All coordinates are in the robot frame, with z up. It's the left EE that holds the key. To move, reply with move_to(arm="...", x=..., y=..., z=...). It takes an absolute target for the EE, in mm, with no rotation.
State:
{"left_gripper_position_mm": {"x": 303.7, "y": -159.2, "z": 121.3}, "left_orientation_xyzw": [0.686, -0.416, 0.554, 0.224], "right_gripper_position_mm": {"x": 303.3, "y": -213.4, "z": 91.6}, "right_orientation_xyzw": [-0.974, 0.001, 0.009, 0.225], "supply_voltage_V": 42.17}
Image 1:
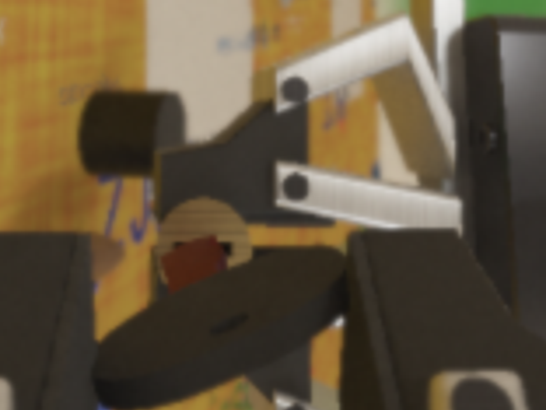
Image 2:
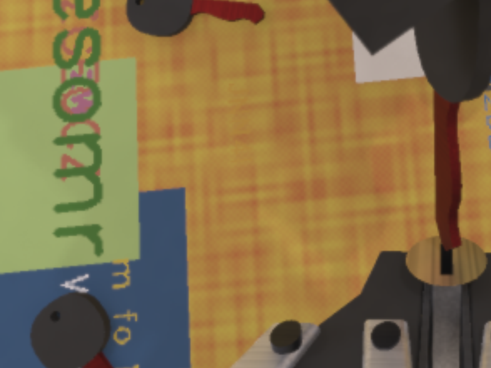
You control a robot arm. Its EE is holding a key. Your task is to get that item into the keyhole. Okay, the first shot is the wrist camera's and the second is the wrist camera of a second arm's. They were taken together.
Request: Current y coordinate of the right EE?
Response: -213.4
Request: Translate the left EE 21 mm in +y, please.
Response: move_to(arm="left", x=303.7, y=-138.2, z=121.3)
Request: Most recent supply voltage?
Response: 42.17 V
